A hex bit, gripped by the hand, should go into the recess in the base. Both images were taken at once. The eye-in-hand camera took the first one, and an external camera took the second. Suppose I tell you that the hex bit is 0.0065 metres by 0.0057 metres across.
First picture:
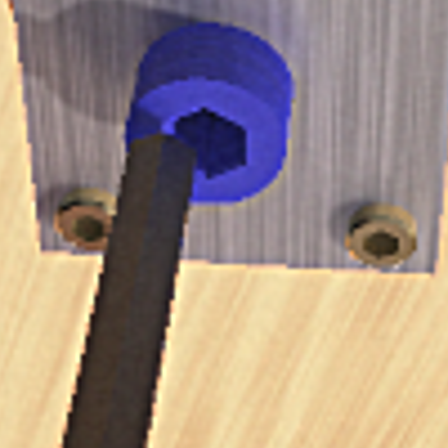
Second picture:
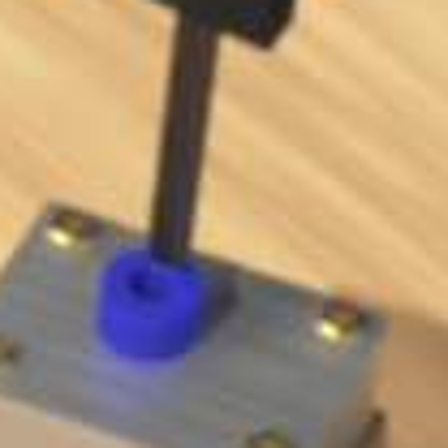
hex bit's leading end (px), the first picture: (162, 158)
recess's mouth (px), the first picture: (204, 144)
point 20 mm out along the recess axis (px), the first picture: (175, 313)
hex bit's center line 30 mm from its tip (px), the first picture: (107, 435)
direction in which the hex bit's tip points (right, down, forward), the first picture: [0.12, -0.53, 0.84]
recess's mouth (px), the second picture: (153, 282)
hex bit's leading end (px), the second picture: (167, 254)
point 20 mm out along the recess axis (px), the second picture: (170, 165)
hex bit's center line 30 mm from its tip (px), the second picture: (191, 74)
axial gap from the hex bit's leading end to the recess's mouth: 2.5 mm
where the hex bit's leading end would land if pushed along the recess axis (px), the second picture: (165, 268)
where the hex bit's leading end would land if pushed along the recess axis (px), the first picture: (166, 138)

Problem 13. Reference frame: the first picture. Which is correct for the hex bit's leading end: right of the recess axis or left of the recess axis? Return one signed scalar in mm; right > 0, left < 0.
-3.2

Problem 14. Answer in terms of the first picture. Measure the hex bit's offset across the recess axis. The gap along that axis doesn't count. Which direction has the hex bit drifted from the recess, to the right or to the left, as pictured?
It has drifted to the left.

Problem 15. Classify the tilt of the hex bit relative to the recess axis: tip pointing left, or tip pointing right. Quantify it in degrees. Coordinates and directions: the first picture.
left, 0.2°

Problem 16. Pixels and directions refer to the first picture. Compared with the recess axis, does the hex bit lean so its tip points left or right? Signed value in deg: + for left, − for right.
0.2

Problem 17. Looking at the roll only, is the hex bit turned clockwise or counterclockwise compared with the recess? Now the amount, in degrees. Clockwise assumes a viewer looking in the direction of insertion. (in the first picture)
clockwise, 6.0°

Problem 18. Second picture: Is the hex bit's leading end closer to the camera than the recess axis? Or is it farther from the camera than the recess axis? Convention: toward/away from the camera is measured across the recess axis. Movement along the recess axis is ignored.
farther

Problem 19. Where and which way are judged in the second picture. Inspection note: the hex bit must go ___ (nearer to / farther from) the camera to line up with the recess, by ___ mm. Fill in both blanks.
Nearer to, 3.0 mm
